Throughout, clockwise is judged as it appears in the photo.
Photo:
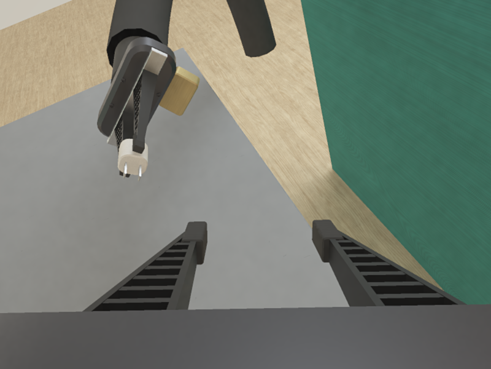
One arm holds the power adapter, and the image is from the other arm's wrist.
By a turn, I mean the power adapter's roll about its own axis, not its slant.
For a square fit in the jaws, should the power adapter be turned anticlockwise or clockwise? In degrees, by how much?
Clockwise, 9 degrees
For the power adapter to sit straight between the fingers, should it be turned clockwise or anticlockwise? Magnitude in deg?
Clockwise, 9 degrees
